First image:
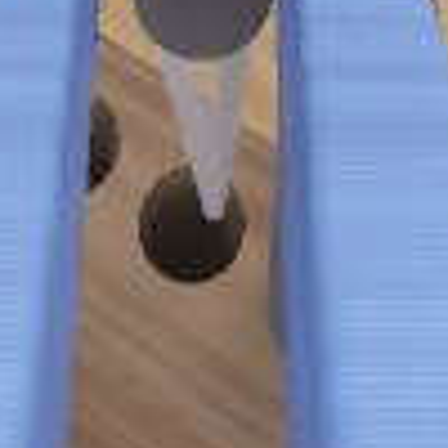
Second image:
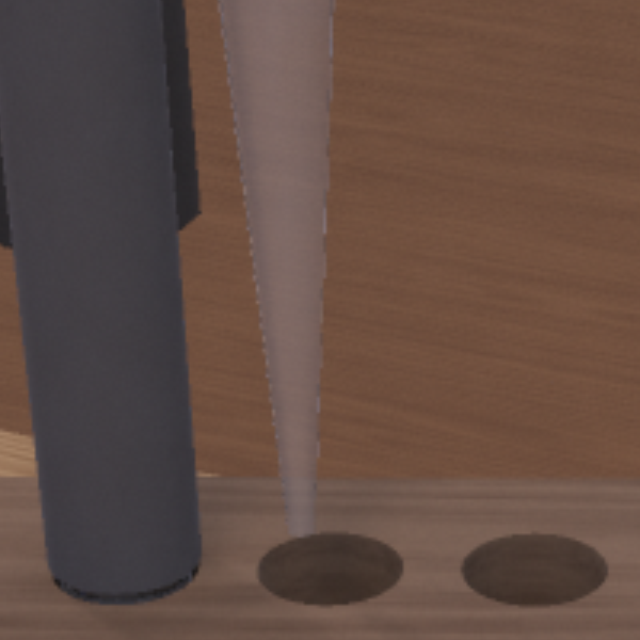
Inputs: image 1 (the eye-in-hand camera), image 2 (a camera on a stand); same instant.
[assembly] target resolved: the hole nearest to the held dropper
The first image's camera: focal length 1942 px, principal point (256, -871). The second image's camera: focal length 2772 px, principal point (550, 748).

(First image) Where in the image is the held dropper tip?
(214, 209)

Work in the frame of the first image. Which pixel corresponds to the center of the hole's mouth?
(191, 223)

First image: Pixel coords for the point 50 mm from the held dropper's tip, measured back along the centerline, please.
(204, 11)

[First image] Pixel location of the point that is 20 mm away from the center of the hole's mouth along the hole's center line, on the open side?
(191, 148)

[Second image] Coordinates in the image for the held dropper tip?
(301, 530)

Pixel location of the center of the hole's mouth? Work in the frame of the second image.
(330, 568)

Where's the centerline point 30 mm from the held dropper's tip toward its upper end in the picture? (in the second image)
(282, 133)

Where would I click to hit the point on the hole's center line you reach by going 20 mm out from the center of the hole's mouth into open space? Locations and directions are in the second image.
(319, 321)

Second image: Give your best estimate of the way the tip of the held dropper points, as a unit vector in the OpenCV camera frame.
[0.00, 0.86, 0.52]

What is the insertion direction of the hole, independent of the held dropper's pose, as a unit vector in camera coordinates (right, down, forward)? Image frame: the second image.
[0.00, 0.83, 0.55]

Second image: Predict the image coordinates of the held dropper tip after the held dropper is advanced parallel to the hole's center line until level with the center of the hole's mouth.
(304, 576)

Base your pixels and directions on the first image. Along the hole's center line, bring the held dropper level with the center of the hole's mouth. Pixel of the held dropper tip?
(213, 222)

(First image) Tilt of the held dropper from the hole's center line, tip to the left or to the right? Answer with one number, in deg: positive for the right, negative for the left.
1.2

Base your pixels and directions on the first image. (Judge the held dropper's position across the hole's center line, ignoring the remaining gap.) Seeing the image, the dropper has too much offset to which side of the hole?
The right

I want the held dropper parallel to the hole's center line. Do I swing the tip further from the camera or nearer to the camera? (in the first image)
nearer

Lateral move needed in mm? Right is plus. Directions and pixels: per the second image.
2.0 mm
